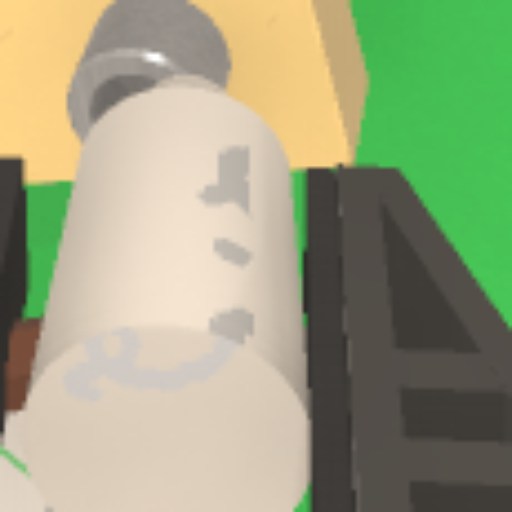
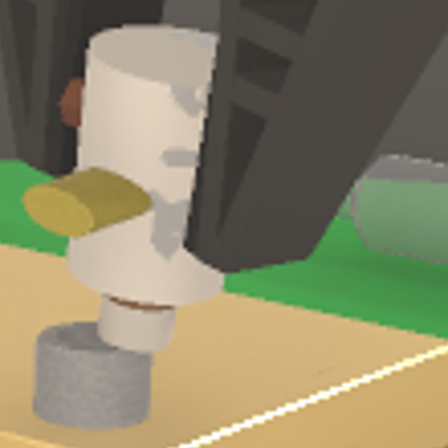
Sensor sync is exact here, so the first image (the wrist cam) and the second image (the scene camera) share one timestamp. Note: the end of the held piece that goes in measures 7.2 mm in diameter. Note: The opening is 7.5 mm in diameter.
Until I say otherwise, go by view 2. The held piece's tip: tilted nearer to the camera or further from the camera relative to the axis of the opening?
further
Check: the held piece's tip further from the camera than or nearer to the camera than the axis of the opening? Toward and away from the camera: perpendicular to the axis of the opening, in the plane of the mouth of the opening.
nearer
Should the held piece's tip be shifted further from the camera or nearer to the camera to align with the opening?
further
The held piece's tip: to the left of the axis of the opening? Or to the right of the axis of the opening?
right
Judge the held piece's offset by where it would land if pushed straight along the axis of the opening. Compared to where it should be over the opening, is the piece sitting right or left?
right
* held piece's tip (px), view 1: (188, 114)
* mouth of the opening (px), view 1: (137, 117)
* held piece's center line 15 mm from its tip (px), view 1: (178, 266)
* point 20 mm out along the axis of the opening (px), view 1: (64, 319)
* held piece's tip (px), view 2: (133, 336)
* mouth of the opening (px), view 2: (94, 336)
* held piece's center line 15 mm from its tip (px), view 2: (157, 193)
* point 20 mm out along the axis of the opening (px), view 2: (102, 136)
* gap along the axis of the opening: 0.7 mm
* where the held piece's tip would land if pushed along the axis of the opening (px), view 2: (133, 344)
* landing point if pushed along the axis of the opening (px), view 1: (190, 108)
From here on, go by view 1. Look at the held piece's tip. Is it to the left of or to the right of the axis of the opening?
right
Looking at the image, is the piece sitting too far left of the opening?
No
